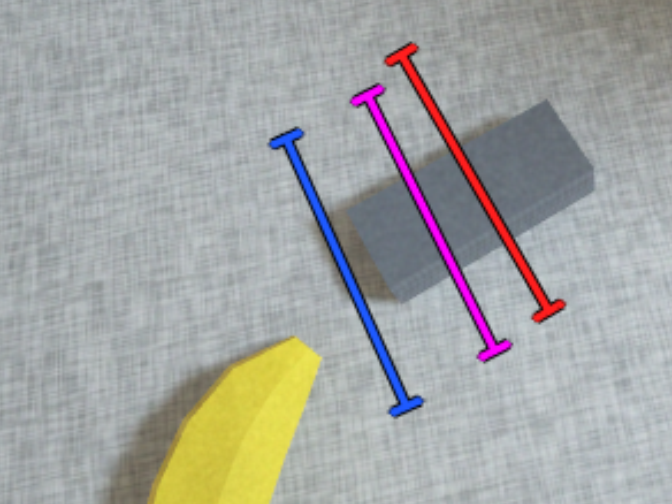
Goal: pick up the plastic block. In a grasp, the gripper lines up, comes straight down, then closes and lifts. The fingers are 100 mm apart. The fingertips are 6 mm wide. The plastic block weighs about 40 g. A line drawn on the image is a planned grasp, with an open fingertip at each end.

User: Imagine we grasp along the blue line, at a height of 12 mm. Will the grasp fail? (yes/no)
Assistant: yes
